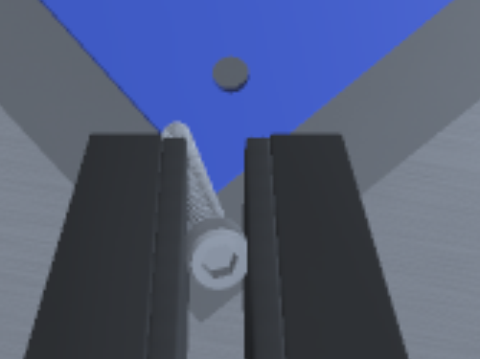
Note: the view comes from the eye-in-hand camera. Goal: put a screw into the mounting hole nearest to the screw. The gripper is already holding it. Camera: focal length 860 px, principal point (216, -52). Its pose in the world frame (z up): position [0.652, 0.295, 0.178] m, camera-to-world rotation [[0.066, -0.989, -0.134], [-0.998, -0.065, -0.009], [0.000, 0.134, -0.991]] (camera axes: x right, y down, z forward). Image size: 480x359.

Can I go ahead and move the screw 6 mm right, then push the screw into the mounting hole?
No. Tilt the screw's back end 10 degrees left, pivoting on its leading end. Then make that move, and guide it straight in.
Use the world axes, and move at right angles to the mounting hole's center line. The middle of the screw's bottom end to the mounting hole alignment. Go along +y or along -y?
-y
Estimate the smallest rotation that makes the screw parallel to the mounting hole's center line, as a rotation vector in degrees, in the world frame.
[-10, 0, 0]
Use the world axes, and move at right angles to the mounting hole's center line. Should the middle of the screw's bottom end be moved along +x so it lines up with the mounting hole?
yes
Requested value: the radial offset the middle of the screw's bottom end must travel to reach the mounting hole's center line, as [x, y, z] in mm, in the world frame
[0.7, -5.7, 0.0]
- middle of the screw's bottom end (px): (176, 135)
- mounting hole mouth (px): (230, 74)
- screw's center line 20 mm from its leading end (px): (208, 229)
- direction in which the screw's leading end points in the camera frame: [-0.17, -0.15, 0.97]
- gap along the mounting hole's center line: 21 mm
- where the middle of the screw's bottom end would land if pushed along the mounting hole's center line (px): (183, 76)
